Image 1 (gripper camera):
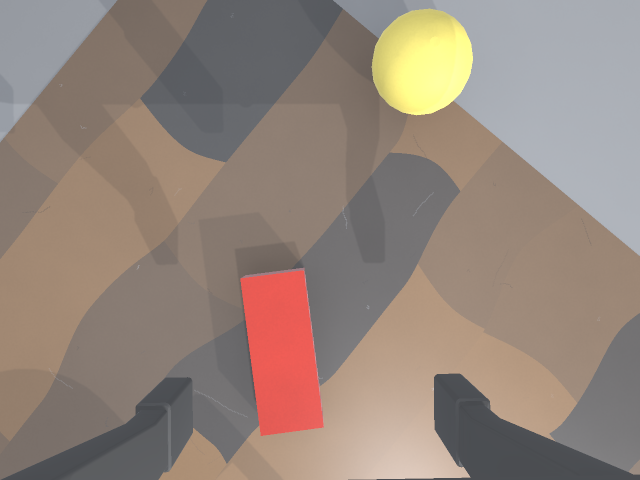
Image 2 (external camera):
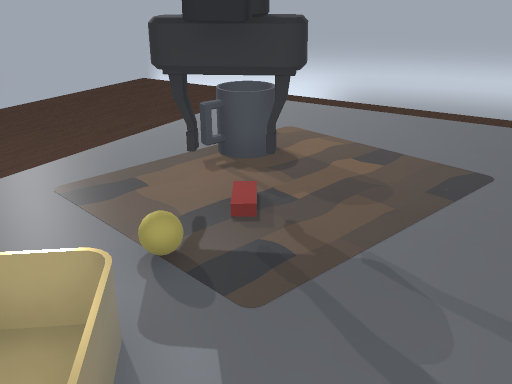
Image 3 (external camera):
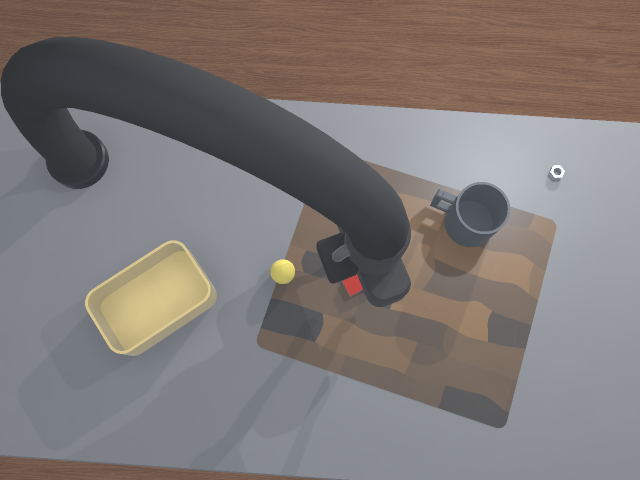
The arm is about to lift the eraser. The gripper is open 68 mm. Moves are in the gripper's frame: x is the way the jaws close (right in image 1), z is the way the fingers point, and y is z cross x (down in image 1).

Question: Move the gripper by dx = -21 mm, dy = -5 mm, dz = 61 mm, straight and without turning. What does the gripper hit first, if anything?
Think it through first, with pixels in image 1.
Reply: Path of the gripper's tip: (314, 404) to (264, 337)
Height above the table: 55 mm to -6 mm
After 58 mm, a finger hits the table at (351, 323).
Answer: The table

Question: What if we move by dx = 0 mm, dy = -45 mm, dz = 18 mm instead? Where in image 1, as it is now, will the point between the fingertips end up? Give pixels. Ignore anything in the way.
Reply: (312, 242)

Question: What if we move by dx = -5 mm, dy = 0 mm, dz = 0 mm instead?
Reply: (294, 404)

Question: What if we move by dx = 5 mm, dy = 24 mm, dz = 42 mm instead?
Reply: (326, 423)

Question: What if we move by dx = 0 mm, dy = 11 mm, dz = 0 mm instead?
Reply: (314, 443)

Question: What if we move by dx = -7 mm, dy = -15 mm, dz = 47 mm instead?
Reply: (295, 320)

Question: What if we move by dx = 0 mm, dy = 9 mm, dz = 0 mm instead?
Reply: (314, 436)

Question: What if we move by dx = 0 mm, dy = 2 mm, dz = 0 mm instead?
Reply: (314, 409)
